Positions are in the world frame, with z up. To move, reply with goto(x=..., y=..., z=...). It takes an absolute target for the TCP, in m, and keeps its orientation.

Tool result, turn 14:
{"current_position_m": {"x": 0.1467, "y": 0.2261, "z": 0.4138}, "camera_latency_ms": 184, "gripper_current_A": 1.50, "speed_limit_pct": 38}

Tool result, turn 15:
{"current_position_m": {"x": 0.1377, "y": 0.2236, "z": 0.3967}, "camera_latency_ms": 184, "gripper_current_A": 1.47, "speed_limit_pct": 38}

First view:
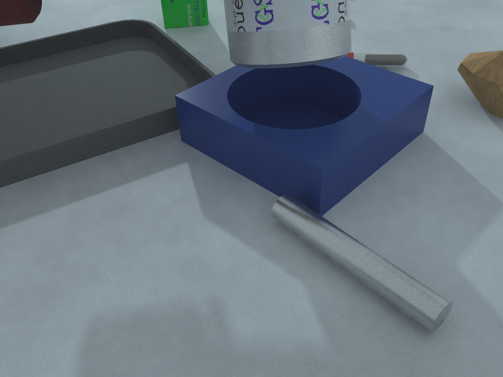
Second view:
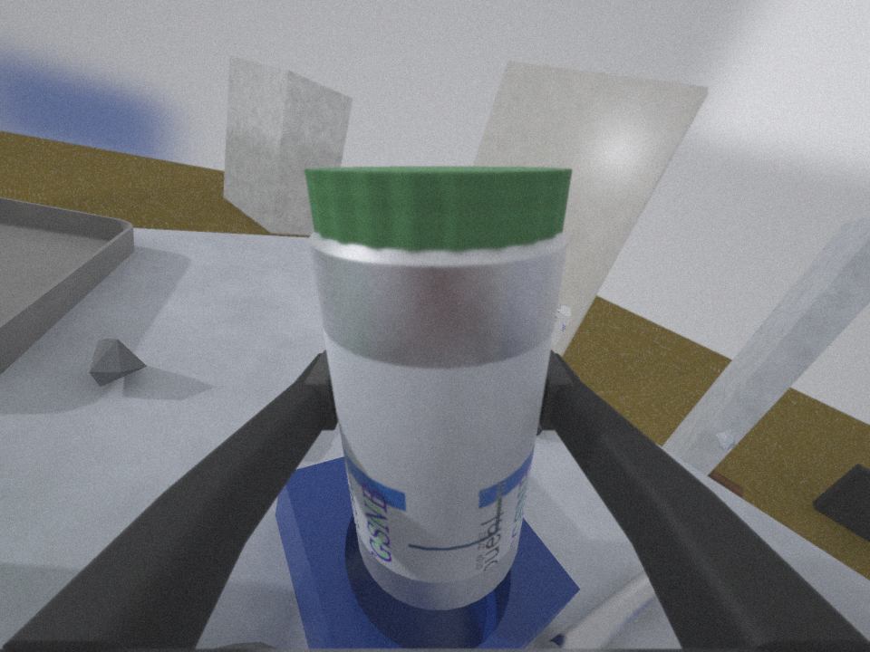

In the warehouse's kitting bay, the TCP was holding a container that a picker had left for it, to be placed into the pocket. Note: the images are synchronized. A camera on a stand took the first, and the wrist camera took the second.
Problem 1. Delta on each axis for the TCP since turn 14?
{"x": -0.0090, "y": -0.0025, "z": -0.0171}

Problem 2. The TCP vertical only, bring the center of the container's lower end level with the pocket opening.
goto(x=0.1377, y=0.2236, z=0.3786)
